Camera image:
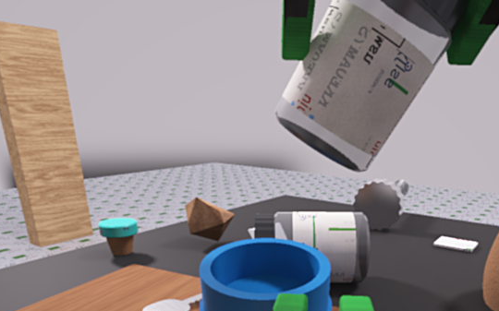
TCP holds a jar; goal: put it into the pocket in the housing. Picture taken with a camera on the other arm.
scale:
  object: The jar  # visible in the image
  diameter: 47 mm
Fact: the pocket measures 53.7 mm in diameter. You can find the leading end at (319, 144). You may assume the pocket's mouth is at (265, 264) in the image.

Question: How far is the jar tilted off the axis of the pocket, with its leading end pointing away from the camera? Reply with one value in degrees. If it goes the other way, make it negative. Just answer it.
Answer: -2

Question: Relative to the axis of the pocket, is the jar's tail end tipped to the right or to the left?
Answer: right

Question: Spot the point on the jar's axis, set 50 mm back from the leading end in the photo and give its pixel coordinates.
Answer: (387, 30)

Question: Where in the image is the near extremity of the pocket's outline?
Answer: (262, 293)

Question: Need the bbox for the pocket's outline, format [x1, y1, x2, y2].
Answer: [210, 242, 319, 293]

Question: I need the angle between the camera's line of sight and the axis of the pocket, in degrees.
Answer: 62°

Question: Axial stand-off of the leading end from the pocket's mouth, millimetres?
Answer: 57.9 mm

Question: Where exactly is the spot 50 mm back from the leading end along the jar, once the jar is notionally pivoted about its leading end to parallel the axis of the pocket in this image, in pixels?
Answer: (325, 8)

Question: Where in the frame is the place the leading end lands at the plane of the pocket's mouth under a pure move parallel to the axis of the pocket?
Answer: (314, 262)

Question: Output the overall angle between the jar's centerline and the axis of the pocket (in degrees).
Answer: 29°
